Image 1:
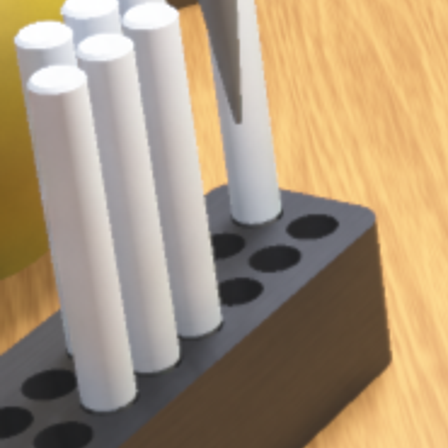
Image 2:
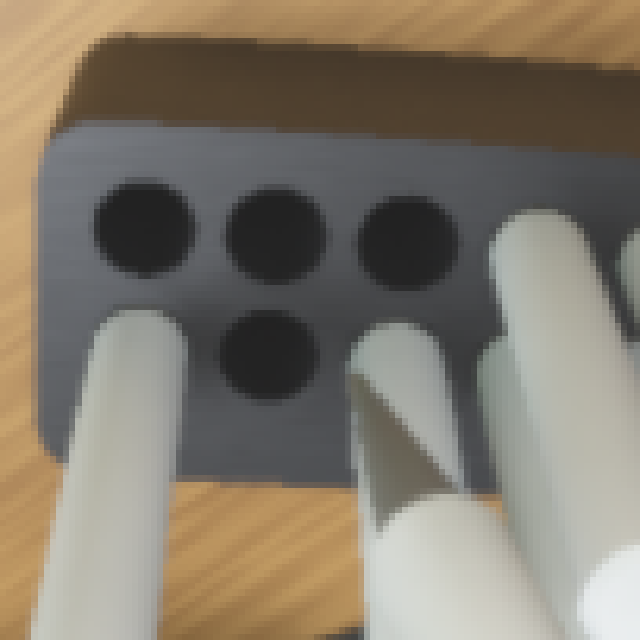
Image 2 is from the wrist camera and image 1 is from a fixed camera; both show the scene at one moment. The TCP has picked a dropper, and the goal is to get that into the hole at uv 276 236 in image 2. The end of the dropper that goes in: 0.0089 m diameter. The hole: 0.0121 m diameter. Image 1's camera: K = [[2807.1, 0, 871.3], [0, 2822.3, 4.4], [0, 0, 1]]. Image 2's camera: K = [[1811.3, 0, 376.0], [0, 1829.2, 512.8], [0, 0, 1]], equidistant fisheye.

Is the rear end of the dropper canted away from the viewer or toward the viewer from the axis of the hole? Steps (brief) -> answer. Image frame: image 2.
Tip at [356, 380]
30 mm back along its center line: [422, 519]
If it were straight, that would be at [368, 544]
The difference has a component of 20.4 px toward the viewer
At about 10.76 px/mm, that's 20.4 / 10.76 = 1.9 mm
Its rear end leans asin(1.9 / 30) = 4° that way, so its tip points away from the viewer
Answer: Toward
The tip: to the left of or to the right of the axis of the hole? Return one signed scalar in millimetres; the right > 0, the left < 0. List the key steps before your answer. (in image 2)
Tip at [356, 380], hole at [276, 236]
Gap along the axis ≈ 38.9 mm
Pushed straight in, it lands at [344, 230]
Its miss has a component of 68.6 px to the right
Scale that way ≈ 8.72 px/mm
Offset = 68.6 / 8.72 = 7.9 mm
Answer: 7.9
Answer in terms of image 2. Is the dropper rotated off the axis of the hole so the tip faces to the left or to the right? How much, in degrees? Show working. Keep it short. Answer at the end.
Tip at [356, 380]
30 mm back along its center line: [422, 519]
If it were straight, that would be at [368, 544]
The difference has a component of 54.1 px to the right
At about 12.38 px/mm, that's 54.1 / 12.38 = 4.4 mm
Its rear end leans asin(4.4 / 30) = 8° that way, so its tip points to the left
Answer: 8° left
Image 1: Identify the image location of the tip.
[238, 121]
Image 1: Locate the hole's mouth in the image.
[275, 258]
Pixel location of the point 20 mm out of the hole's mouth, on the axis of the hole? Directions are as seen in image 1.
[264, 181]
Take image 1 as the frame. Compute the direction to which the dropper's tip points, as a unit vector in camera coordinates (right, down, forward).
[0.01, 0.82, 0.57]
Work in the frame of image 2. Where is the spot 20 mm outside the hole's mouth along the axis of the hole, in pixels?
[275, 306]
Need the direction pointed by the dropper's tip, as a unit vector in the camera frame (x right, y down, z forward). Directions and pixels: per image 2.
[-0.19, -0.43, 0.88]
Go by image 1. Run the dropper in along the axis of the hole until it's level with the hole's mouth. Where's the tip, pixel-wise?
[259, 276]
